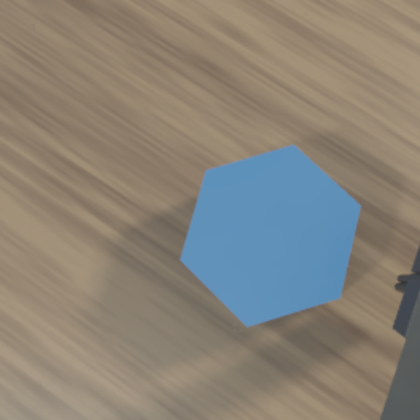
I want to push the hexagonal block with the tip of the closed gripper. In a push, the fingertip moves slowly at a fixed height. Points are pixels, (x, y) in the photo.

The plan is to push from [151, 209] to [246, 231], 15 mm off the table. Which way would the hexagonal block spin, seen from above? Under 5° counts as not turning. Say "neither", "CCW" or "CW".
neither
